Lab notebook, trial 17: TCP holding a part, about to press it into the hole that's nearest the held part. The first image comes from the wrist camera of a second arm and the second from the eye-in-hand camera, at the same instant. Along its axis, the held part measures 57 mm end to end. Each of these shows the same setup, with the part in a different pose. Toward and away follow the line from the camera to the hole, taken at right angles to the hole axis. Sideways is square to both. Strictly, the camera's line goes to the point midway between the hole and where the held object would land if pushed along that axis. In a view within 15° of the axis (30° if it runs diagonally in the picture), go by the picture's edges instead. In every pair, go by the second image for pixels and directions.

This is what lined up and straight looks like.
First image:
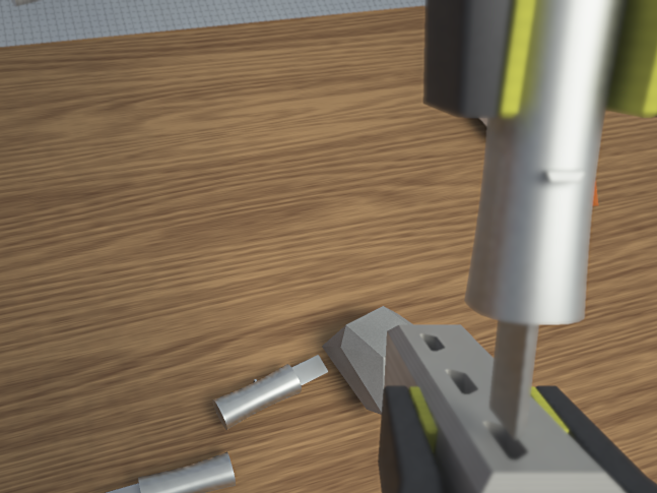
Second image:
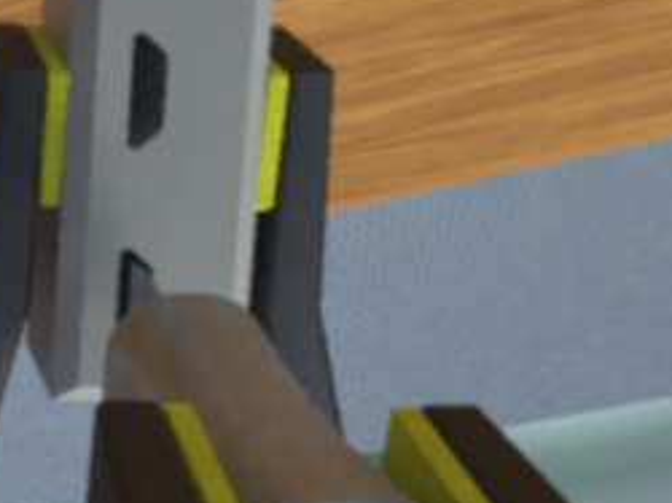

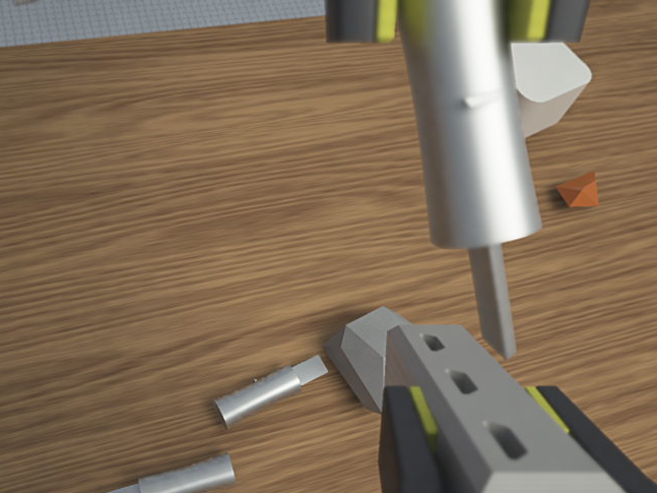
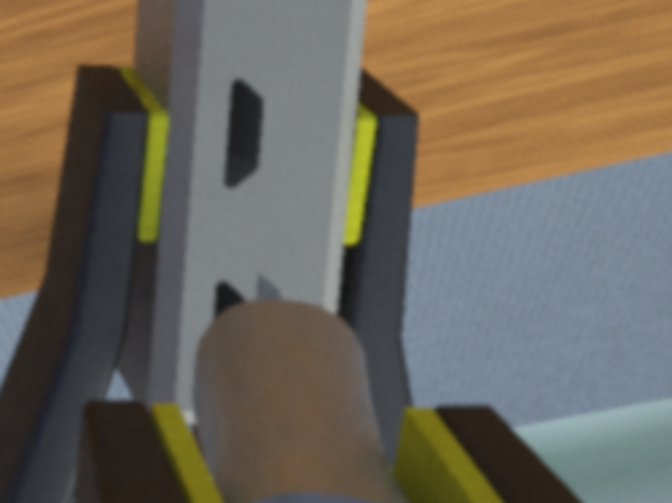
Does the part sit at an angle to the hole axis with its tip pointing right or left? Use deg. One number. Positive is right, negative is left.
13.5
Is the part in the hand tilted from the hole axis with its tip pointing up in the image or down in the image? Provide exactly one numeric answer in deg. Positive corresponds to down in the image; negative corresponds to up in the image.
0.9
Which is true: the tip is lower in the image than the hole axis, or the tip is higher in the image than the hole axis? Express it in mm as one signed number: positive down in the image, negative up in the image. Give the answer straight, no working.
-5.2
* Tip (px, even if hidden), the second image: (265, 323)
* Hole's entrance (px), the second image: (228, 333)

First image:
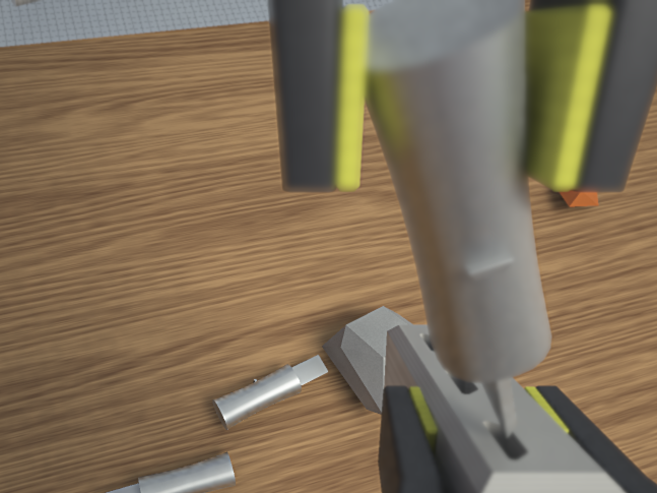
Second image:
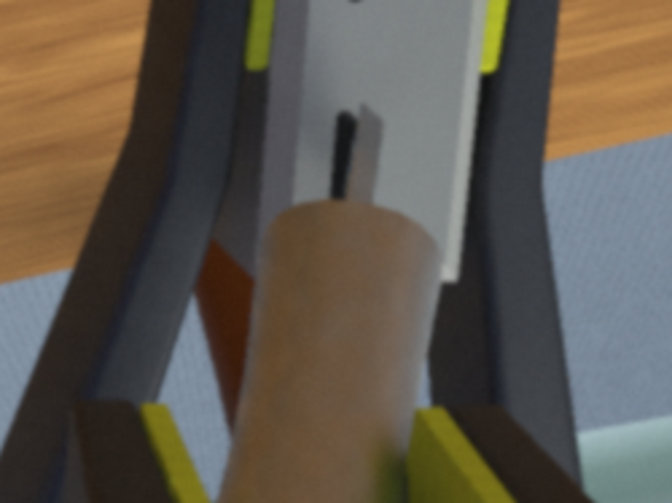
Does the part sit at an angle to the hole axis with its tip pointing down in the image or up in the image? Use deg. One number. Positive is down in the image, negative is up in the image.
-33.6
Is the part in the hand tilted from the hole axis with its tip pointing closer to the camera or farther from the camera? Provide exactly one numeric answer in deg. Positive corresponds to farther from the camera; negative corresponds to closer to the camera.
5.9
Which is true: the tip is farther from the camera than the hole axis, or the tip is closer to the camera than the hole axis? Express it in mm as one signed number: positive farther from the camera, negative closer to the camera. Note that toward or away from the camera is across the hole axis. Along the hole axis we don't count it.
-1.5
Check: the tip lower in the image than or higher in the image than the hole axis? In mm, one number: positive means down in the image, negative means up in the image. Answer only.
-2.4
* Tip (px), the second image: (365, 148)
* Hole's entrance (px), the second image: (350, 171)

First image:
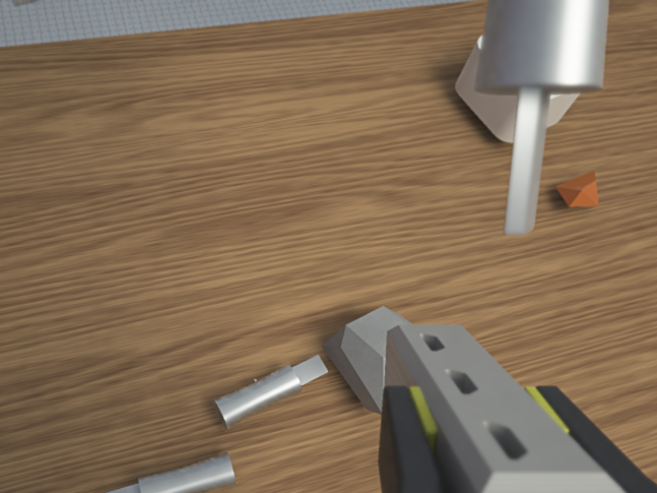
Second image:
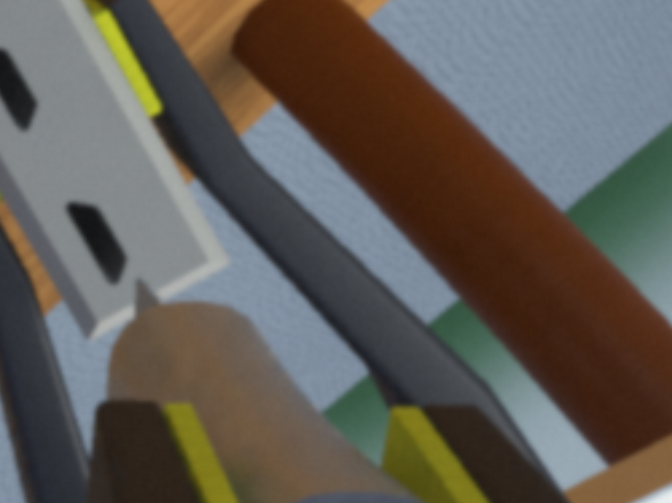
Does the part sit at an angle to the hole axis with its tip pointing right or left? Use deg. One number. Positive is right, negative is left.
-0.4
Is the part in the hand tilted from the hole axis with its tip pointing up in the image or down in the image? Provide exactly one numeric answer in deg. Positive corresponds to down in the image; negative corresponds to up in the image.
0.5
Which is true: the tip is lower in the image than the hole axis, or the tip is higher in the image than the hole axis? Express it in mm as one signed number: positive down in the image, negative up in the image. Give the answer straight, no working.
0.9
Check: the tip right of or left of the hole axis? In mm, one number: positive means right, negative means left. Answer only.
-1.1
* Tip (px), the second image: (144, 326)
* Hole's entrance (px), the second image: (100, 239)

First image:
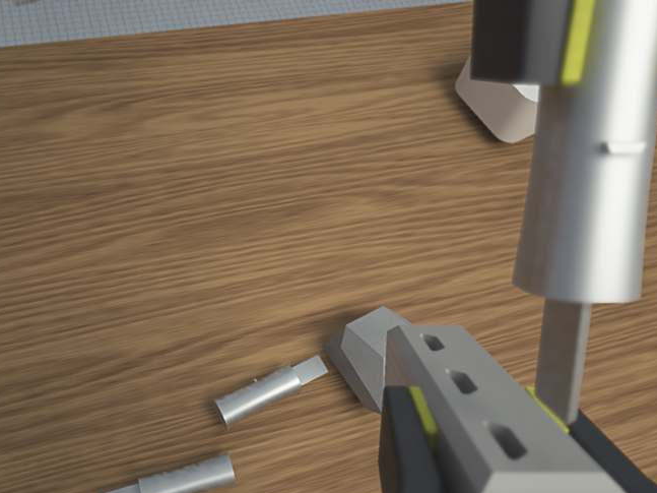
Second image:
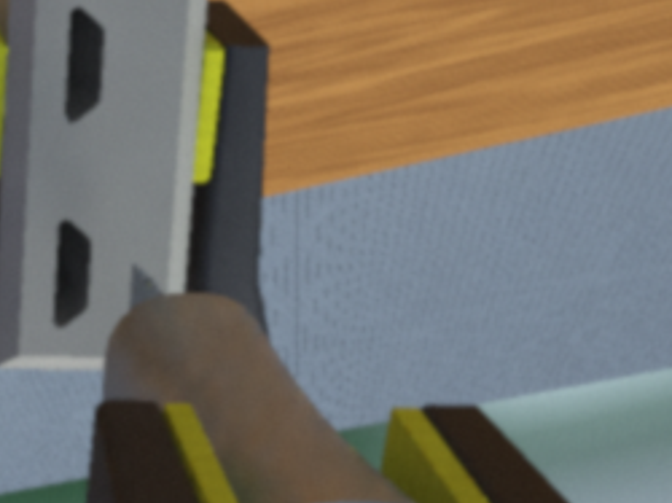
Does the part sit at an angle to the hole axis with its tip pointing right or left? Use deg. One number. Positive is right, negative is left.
-0.6
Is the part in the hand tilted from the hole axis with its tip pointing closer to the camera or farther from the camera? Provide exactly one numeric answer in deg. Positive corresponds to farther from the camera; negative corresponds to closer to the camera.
0.8
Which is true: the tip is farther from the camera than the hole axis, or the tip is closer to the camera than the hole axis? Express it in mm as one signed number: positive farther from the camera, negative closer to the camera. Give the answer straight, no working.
4.6
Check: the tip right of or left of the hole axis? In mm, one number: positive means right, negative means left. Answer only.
3.7
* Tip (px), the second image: (140, 312)
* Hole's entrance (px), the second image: (72, 274)

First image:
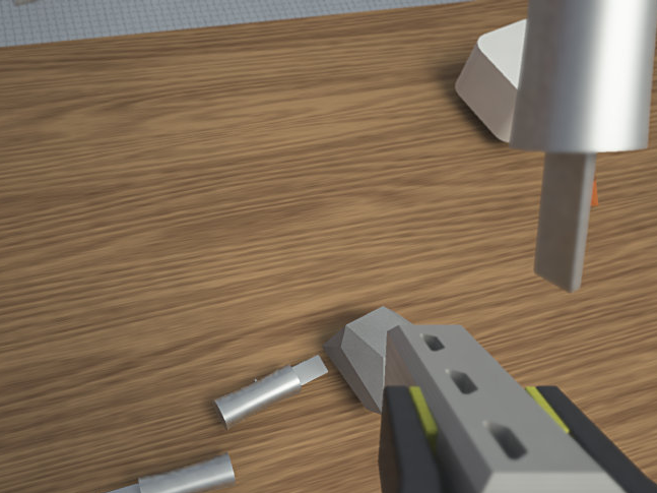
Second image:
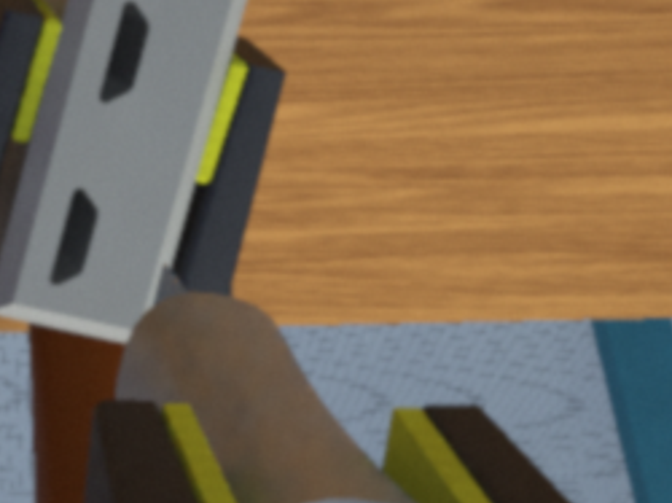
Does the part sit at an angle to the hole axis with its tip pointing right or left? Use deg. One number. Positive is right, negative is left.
2.7
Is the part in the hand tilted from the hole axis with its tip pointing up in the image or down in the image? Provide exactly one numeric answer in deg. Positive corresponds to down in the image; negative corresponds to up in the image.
-2.0
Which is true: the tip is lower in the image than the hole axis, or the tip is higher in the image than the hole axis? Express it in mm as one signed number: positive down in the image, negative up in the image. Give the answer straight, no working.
1.6
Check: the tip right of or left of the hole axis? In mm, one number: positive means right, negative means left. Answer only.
3.8
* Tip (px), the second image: (161, 314)
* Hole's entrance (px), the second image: (76, 239)
